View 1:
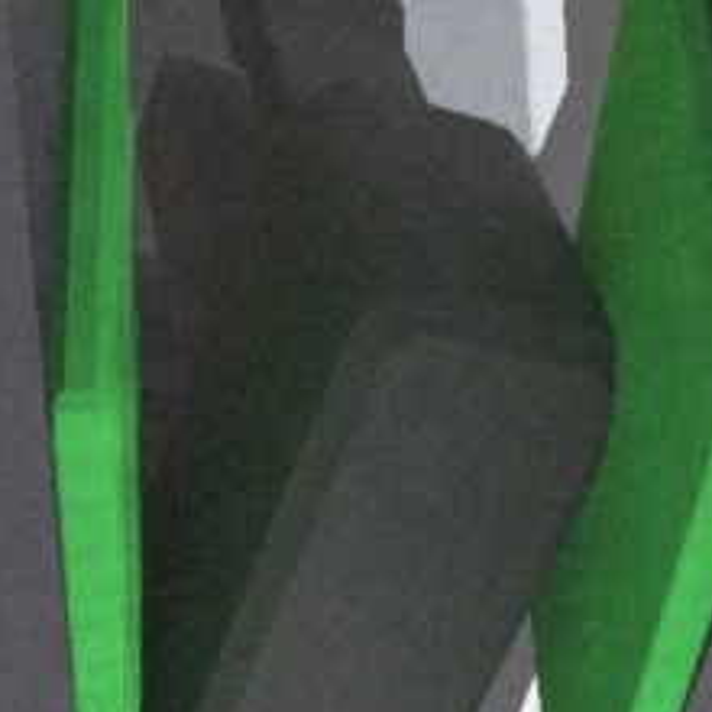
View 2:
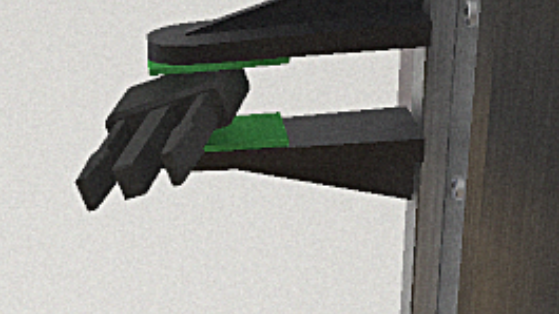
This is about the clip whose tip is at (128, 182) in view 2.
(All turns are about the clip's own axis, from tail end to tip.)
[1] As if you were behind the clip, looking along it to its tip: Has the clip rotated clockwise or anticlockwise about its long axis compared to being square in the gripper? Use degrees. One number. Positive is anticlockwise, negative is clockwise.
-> -18
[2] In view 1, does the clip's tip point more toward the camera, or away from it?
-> Away
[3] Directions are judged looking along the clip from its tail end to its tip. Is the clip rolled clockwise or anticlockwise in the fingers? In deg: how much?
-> Clockwise, 18°
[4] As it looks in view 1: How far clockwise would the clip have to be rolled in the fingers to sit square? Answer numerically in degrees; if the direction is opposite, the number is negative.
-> -18
